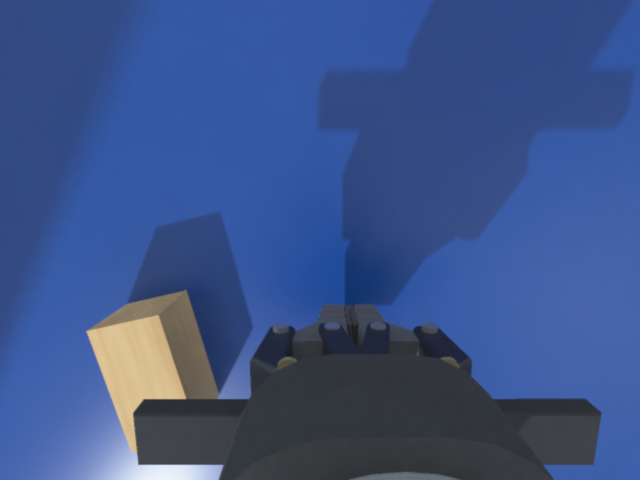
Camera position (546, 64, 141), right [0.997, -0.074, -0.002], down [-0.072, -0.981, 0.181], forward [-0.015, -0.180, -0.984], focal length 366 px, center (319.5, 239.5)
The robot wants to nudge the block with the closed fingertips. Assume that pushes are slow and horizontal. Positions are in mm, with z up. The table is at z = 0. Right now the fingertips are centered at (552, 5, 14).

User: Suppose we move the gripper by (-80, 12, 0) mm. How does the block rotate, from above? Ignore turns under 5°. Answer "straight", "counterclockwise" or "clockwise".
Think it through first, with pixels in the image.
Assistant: The push goes from (348, 333) to (127, 317).
In the image, it goes mostly left.
The center of mass is at (160, 366).
The push's line passes above the center of mass.
Pushing left, above the center of mass, turns it counterclockwise.
Answer: counterclockwise
